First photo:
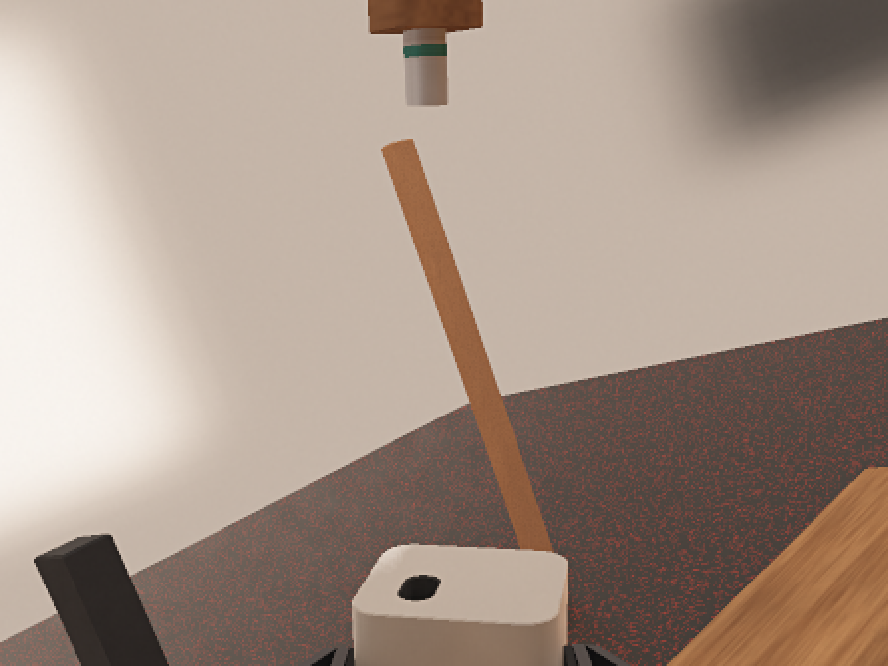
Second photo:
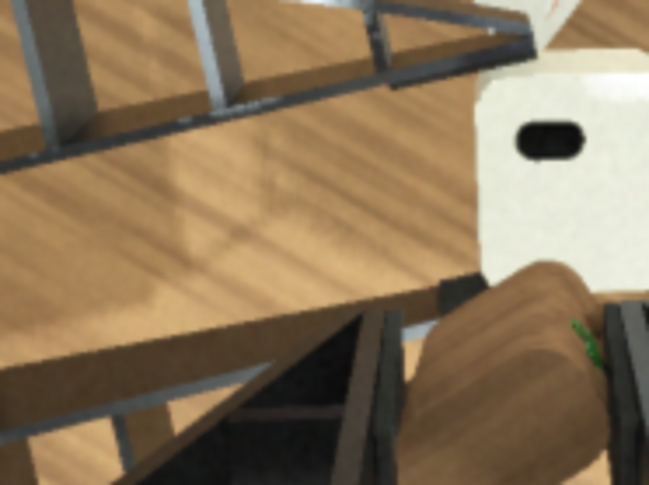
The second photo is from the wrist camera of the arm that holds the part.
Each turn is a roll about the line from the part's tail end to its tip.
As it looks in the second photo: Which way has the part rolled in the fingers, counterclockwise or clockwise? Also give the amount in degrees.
counterclockwise, 31°
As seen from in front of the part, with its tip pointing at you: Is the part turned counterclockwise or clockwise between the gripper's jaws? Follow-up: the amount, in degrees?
clockwise, 31°
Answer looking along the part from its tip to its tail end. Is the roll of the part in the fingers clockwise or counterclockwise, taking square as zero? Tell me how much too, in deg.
clockwise, 31°
